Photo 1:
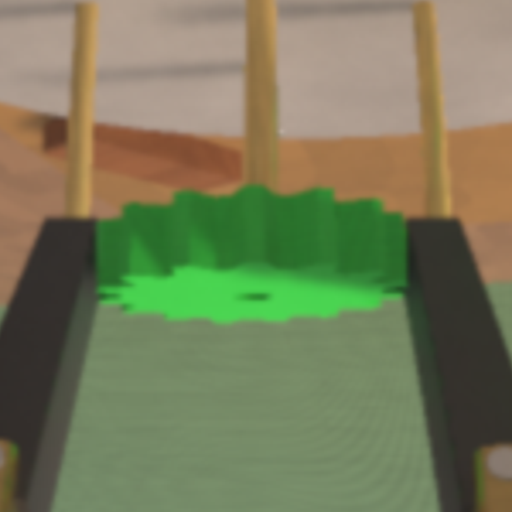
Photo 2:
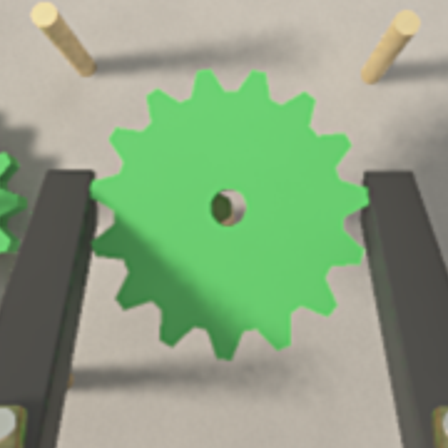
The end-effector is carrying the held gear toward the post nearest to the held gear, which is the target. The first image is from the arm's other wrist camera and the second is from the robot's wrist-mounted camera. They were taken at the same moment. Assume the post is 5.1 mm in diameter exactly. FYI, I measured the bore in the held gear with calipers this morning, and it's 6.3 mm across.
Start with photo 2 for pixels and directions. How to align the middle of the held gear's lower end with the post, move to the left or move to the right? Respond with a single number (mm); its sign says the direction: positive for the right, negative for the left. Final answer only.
-1.9
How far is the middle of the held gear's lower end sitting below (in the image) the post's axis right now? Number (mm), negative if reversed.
0.0
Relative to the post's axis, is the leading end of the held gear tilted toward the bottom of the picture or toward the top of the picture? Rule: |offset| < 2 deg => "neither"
up
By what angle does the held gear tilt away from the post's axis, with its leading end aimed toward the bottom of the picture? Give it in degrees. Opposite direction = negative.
-3
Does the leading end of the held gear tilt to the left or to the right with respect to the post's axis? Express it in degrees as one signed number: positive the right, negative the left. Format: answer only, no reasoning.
1
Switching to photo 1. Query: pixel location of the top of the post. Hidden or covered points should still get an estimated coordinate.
(263, 221)
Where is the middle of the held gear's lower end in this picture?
(251, 230)
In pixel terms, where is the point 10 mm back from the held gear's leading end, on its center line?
(252, 292)
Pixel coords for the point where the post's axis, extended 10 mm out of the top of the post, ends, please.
(263, 284)
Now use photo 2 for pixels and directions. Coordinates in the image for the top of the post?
(219, 207)
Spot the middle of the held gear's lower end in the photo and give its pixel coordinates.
(229, 207)
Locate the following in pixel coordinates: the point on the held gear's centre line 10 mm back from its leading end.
(228, 207)
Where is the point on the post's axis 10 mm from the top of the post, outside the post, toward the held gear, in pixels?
(218, 204)
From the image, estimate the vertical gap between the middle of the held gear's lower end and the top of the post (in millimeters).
1.4 mm
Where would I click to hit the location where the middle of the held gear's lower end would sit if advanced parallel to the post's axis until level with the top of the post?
(229, 208)
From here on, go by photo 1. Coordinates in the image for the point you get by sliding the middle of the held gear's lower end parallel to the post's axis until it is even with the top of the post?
(251, 221)
